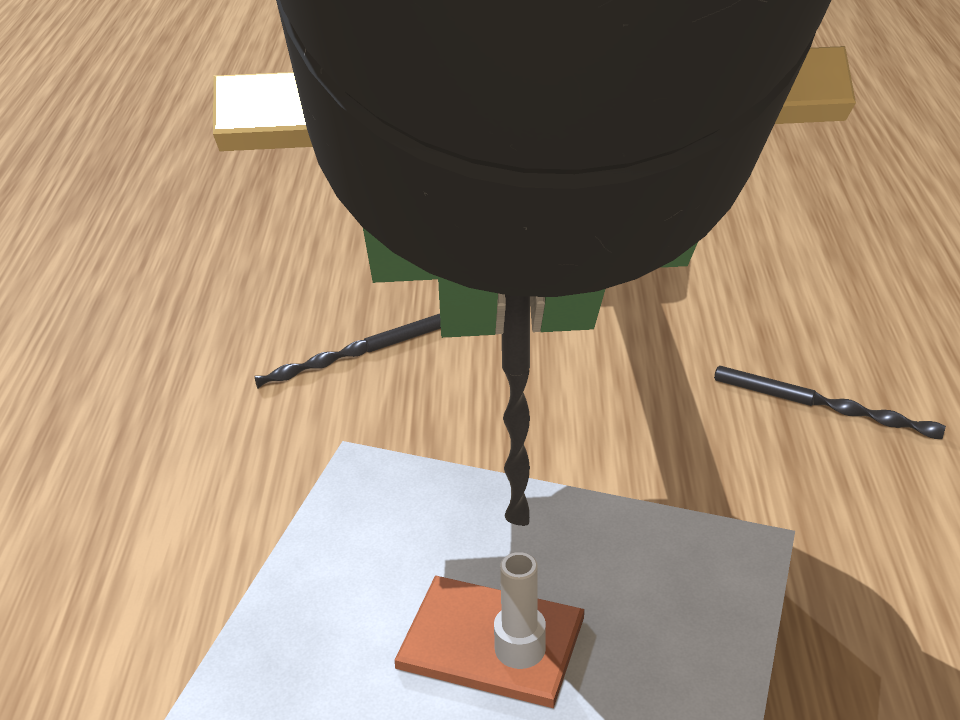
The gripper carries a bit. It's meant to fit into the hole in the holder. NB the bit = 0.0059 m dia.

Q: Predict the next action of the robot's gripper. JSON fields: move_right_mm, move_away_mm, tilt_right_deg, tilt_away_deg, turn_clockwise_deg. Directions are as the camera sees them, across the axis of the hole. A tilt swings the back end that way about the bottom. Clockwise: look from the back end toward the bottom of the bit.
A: {"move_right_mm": 0.2, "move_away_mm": 0.0, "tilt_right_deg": 0, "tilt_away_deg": 0, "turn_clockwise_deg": 0}
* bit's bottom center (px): (517, 520)
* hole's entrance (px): (518, 564)
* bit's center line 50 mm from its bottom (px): (515, 350)
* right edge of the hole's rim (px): (532, 564)
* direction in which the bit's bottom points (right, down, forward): [0.02, 0.80, 0.60]
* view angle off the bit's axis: 45 degrees
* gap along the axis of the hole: 14.7 mm
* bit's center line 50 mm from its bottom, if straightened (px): (514, 349)
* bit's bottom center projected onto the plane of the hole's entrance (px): (517, 564)
